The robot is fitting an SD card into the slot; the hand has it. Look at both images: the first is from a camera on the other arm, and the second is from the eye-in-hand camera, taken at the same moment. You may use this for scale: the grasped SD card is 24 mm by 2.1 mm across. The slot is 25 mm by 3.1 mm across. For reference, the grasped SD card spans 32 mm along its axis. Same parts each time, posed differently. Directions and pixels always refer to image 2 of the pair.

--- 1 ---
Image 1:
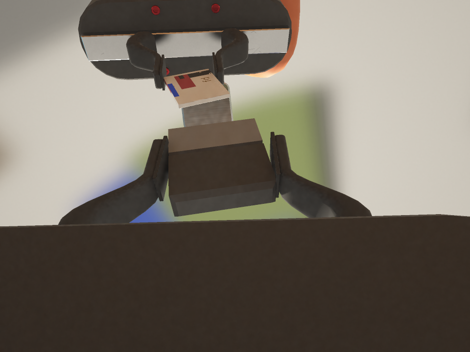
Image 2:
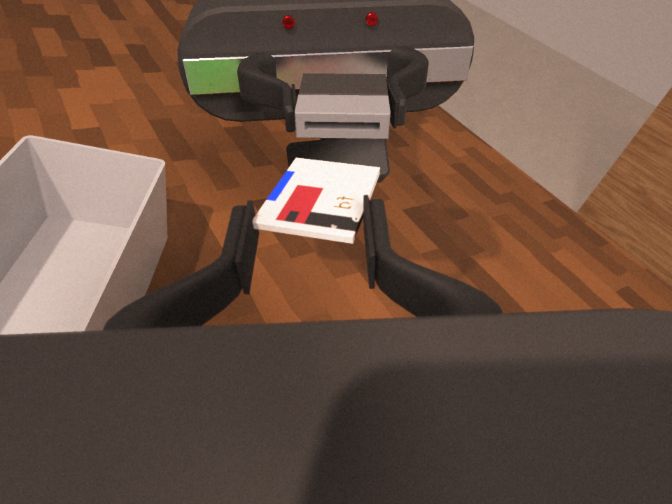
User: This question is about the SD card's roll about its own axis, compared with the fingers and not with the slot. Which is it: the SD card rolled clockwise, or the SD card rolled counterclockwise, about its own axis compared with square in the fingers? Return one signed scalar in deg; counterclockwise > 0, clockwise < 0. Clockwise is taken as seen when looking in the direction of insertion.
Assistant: -2
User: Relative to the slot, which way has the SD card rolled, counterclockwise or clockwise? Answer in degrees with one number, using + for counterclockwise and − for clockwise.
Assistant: 1
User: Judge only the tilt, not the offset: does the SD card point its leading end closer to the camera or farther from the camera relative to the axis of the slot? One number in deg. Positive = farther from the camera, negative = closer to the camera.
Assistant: 2
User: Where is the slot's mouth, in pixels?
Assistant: [342, 126]
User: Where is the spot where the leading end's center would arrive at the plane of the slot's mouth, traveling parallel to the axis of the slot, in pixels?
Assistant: [340, 116]
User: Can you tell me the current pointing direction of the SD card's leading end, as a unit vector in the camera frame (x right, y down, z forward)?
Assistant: [0.26, -0.62, 0.75]

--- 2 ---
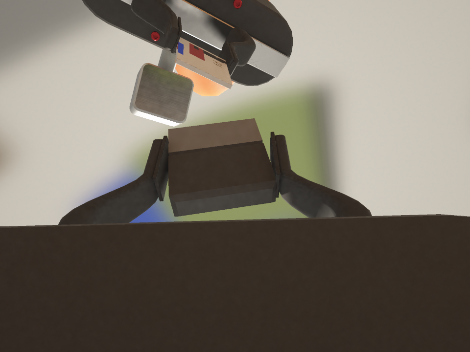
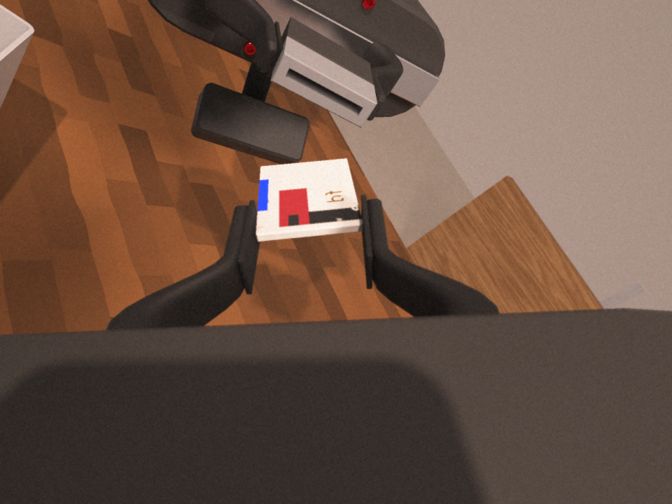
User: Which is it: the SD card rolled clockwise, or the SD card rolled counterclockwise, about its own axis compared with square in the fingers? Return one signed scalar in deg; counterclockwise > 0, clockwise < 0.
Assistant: 0
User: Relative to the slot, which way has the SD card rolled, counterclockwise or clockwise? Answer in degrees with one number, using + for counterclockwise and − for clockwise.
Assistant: 32
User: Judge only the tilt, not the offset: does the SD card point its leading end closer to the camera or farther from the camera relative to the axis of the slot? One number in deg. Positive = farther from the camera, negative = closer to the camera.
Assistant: 5
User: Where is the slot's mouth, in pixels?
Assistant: [325, 92]
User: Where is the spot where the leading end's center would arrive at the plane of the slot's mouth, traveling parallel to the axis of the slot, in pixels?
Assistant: [306, 127]
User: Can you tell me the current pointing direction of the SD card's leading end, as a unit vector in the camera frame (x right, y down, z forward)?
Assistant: [-0.10, -0.62, 0.78]
